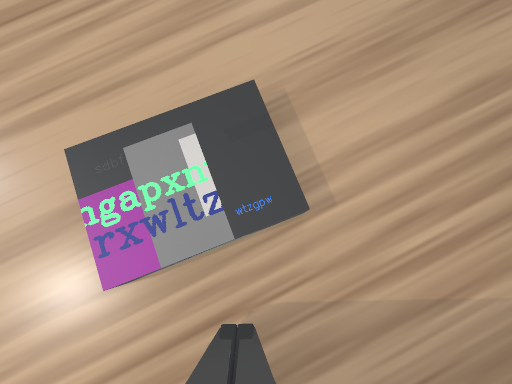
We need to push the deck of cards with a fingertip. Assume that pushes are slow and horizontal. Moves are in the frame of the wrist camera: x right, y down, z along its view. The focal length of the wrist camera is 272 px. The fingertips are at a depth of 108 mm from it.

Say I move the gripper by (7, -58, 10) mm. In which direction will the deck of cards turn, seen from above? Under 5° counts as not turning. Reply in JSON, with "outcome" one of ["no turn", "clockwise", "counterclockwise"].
{"outcome": "counterclockwise"}

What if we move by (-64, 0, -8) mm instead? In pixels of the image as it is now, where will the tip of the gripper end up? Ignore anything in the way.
(60, 346)

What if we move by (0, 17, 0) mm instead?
(238, 376)
